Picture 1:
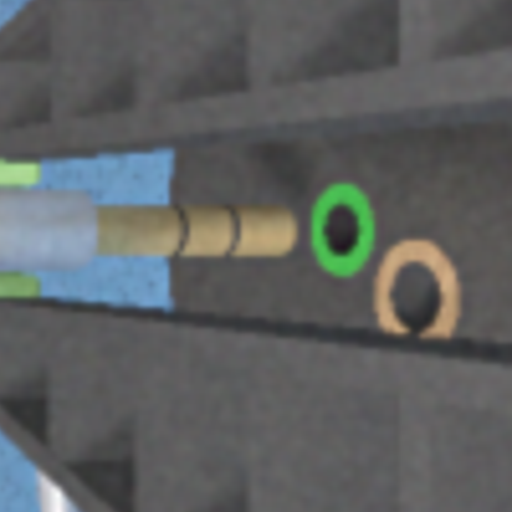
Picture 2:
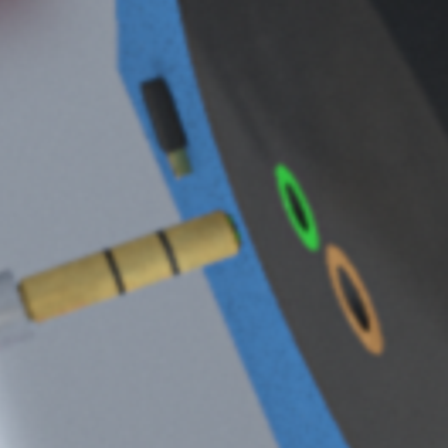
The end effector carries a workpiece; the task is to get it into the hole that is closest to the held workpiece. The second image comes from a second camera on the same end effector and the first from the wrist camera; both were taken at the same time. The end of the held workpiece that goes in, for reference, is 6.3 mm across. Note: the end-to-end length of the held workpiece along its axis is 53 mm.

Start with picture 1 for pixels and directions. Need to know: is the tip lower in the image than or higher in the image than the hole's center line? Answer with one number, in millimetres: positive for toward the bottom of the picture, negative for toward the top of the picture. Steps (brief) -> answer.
Tip at (285, 230), hole at (341, 229)
Gap along the axis ≈ 8.5 mm
Pushed straight in, it lands at (340, 230)
Its miss has a component of 0.8 px toward the bottom of the picture
Scale that way ≈ 7.67 px/mm
Offset = 0.8 / 7.67 = 0.1 mm
Answer: +0.1
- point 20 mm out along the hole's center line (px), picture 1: (209, 229)
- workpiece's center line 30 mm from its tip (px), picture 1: (77, 229)
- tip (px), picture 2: (235, 229)
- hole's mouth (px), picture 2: (297, 207)
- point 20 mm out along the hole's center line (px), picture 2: (153, 257)
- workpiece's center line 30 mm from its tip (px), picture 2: (22, 303)
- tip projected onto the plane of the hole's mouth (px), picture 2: (296, 207)

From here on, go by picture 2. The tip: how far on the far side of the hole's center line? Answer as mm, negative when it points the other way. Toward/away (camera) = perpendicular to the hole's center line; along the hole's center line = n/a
+0.2

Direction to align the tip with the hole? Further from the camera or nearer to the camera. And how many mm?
nearer, 0.2 mm
